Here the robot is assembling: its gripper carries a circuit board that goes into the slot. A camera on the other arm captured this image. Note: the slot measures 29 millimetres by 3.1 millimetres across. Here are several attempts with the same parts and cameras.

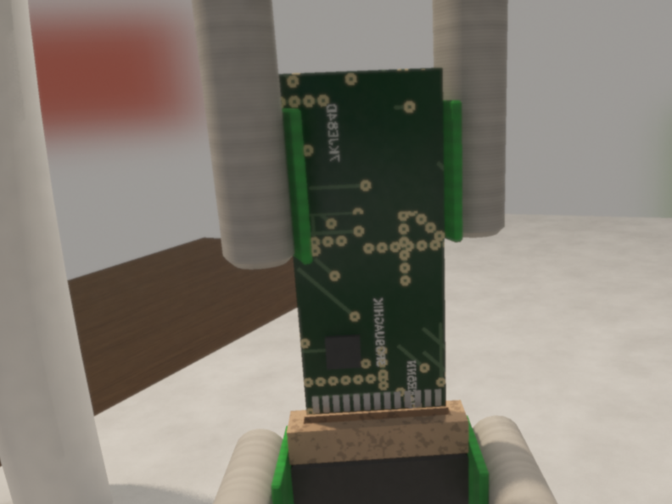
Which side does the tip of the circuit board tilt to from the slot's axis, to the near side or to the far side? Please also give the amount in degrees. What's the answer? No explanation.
0°

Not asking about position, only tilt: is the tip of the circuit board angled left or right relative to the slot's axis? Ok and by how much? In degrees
0°

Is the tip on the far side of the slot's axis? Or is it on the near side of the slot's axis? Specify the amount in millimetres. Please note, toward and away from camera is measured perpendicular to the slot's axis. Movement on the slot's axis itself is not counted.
far side, 0.1 mm

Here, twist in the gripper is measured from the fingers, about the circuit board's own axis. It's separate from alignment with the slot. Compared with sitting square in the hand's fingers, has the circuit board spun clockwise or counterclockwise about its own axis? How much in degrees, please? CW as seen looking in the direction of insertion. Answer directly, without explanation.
clockwise, 20°

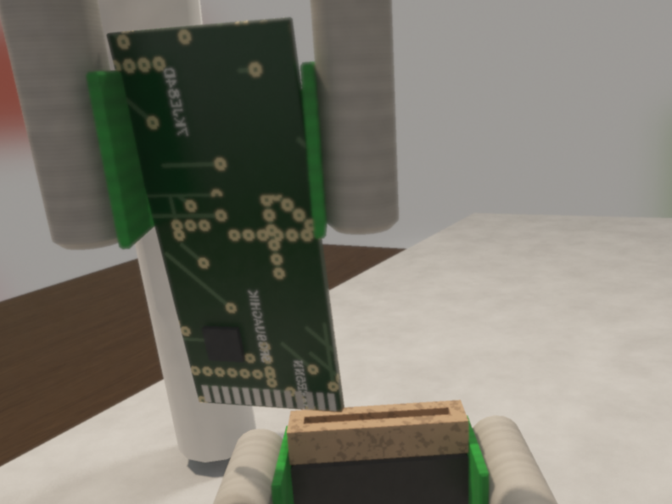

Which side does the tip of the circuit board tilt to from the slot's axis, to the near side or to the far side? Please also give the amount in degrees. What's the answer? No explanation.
far side, 8°

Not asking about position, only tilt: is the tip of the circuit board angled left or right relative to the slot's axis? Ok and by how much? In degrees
right, 3°

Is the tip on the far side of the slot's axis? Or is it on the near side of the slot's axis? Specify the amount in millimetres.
near side, 7.7 mm

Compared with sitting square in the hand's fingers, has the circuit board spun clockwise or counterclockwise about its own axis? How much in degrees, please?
clockwise, 17°

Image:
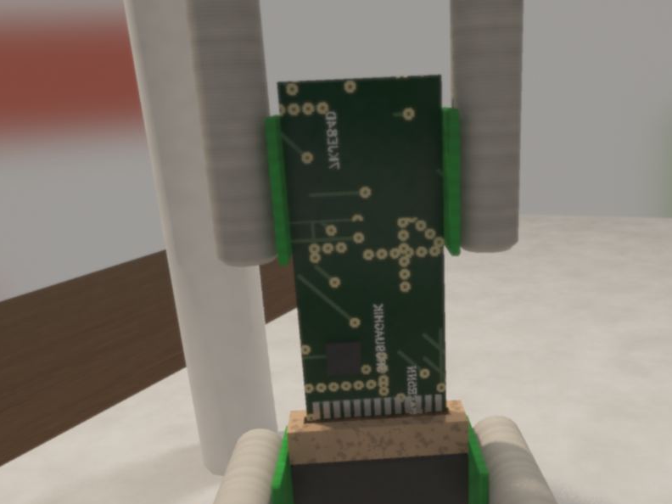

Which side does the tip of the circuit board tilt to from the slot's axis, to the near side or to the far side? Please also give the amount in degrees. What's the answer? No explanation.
0°

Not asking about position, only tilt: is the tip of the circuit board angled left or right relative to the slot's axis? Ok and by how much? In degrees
0°

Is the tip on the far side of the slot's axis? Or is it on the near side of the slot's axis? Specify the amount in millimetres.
0.0 mm

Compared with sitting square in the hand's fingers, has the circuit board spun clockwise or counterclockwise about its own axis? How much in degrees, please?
0°

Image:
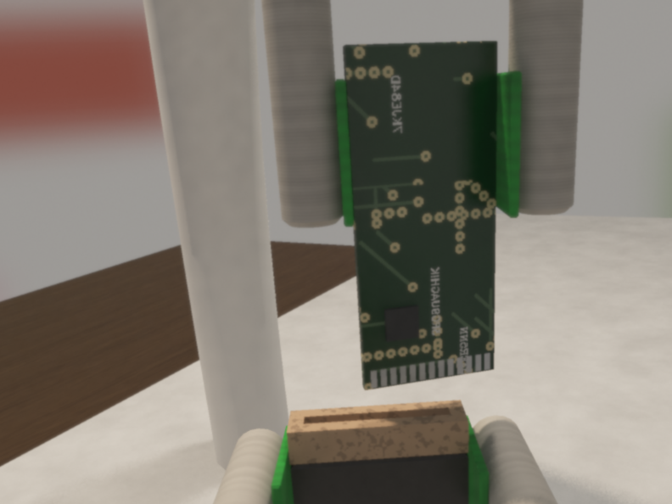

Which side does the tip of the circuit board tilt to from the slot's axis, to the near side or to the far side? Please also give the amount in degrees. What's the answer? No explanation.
0°

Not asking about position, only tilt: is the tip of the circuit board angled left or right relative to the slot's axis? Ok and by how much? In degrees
0°

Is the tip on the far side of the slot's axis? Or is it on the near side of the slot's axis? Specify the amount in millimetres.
far side, 4.6 mm

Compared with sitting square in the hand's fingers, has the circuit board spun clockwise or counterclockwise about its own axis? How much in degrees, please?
counterclockwise, 12°

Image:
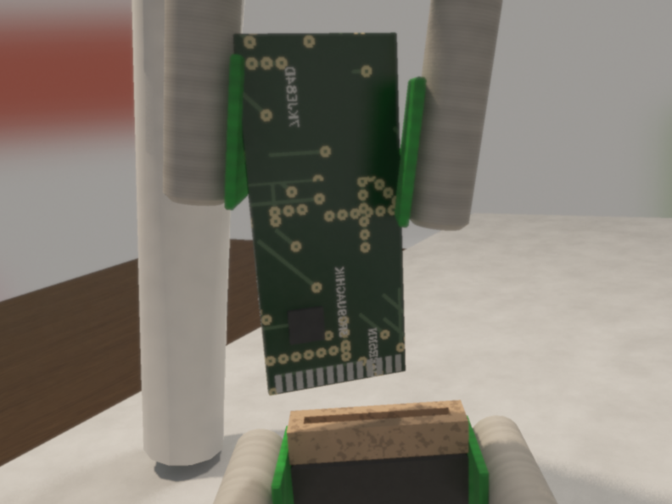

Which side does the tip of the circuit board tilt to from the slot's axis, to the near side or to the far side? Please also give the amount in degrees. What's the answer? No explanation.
0°

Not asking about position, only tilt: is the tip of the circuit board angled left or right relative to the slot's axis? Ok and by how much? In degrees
0°

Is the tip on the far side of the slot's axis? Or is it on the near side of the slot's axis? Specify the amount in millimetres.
far side, 0.8 mm

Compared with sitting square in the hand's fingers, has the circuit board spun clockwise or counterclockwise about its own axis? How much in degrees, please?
counterclockwise, 17°

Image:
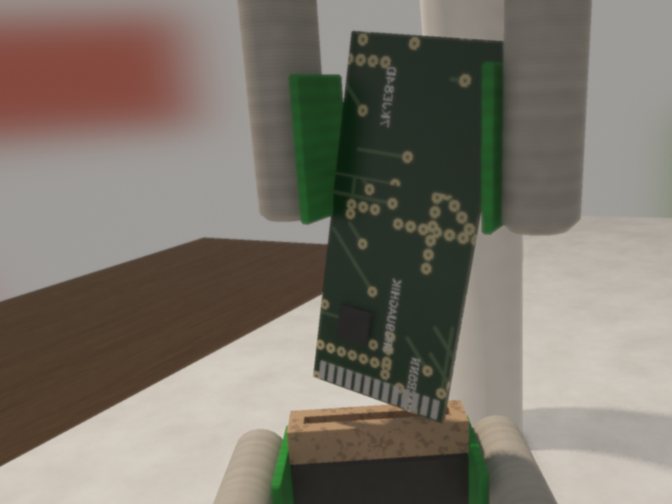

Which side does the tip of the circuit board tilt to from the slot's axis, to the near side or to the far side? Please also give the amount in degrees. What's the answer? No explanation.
near side, 2°

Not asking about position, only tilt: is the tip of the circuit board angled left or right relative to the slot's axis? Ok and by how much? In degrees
left, 10°

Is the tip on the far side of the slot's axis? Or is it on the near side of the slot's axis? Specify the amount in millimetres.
near side, 6.2 mm

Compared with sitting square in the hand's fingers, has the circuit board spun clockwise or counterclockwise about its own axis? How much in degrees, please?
clockwise, 3°

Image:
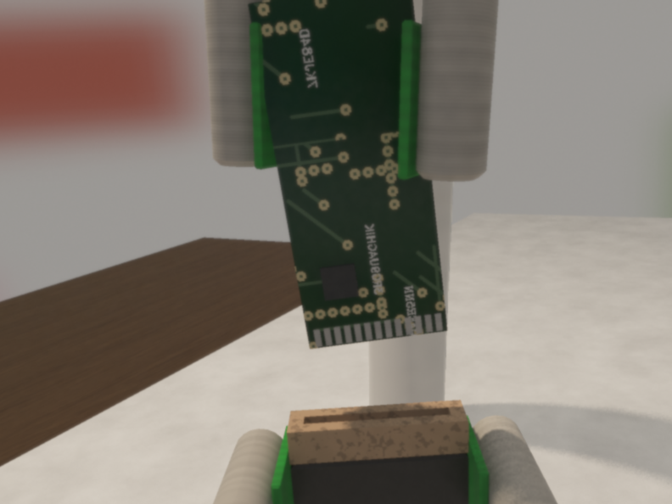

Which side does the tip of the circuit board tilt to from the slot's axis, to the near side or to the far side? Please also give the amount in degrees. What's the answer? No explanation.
0°

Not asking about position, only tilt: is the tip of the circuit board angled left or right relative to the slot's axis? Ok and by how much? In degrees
right, 5°

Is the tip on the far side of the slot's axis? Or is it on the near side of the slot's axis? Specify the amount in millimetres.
far side, 5.1 mm

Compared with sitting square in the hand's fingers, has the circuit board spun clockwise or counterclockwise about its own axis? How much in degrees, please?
counterclockwise, 22°
